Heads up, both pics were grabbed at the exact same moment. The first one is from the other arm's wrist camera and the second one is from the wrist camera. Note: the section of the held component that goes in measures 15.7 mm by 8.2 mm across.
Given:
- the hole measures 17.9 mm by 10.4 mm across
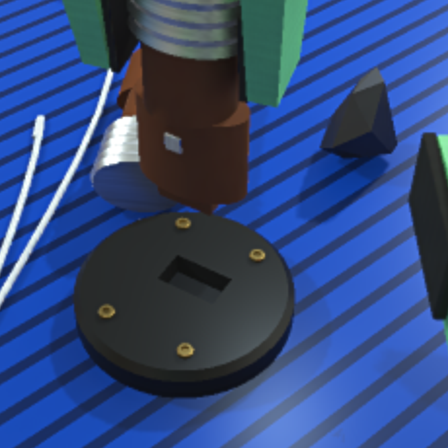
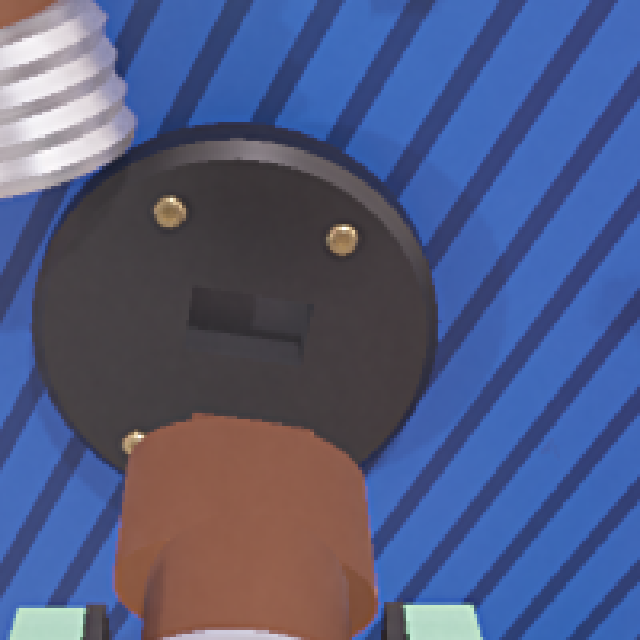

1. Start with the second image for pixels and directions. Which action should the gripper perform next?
It's lined up and straight, so slide it straight in.

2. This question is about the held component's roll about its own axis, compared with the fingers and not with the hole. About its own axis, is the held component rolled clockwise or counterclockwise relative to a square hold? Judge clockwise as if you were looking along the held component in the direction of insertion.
Clockwise
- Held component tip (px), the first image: [192, 196]
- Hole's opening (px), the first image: [194, 278]
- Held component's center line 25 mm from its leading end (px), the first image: [191, 120]
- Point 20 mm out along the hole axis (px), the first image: [193, 227]
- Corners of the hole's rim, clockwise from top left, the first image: [177, 254], [231, 279], [212, 304], [157, 278]
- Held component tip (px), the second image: [247, 446]
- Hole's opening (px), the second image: [247, 327]
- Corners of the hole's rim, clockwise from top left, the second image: [193, 286], [313, 304], [300, 366], [183, 349]
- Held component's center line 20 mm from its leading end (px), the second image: [246, 535]
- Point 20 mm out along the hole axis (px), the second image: [247, 395]
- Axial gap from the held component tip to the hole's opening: 0.0320 m
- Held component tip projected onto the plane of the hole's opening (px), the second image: [248, 331]
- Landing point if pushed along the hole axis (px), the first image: [193, 280]

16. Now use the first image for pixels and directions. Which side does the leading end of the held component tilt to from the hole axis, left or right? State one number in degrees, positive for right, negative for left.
0
